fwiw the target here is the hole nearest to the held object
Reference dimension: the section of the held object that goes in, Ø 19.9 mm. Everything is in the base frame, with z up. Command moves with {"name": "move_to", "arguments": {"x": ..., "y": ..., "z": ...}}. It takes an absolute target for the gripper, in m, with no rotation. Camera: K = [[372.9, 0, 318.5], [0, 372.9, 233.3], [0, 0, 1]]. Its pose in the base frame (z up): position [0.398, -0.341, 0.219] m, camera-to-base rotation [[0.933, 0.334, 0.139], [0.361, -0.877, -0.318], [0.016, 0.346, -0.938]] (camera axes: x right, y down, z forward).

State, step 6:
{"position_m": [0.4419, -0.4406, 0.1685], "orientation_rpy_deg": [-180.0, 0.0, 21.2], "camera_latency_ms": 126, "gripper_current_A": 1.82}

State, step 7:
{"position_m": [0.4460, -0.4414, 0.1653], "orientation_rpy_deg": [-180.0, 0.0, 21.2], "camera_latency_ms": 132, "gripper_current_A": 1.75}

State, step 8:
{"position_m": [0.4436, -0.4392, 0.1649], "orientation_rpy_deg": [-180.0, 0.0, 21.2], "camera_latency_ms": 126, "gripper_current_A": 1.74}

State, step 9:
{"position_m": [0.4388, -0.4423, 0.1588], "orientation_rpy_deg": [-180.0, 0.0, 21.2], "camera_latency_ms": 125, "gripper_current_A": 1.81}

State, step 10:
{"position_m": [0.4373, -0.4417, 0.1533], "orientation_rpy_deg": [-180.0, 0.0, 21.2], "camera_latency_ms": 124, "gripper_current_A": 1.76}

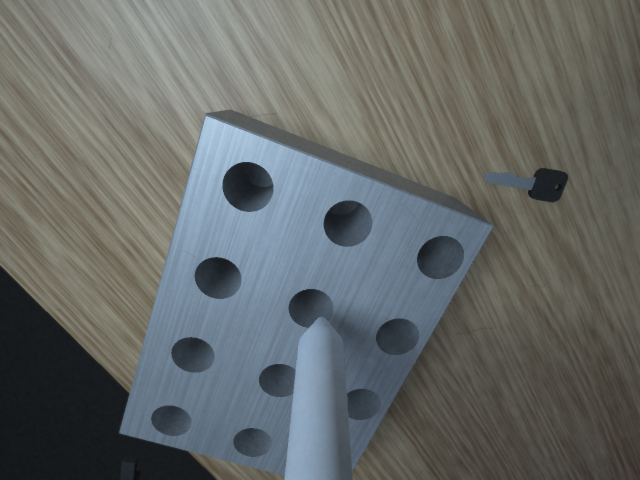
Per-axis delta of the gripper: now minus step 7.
[-0.0087, -0.0003, -0.0120]
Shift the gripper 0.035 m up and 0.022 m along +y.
{"name": "move_to", "arguments": {"x": 0.4373, "y": -0.4197, "z": 0.1883}}
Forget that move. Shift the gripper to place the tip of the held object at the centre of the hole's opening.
{"name": "move_to", "arguments": {"x": 0.4327, "y": -0.4440, "z": 0.1412}}
